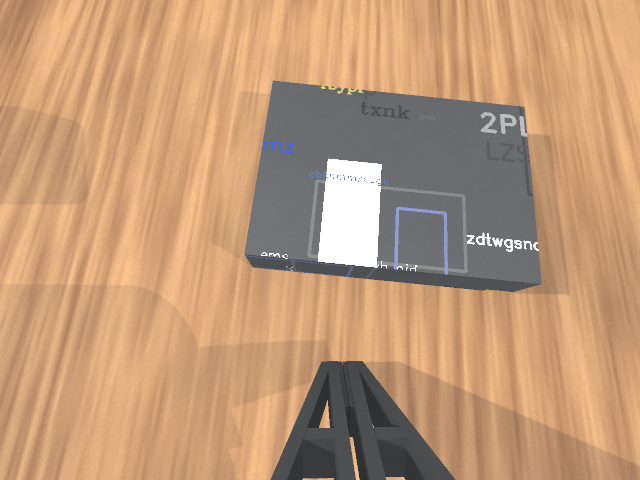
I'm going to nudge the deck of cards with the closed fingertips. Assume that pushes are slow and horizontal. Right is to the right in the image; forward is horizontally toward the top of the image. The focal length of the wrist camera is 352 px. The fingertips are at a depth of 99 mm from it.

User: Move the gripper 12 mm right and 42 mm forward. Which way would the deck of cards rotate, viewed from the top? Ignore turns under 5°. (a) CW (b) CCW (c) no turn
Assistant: c

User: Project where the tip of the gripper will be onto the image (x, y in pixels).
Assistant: (377, 235)

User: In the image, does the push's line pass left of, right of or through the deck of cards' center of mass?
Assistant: Through it
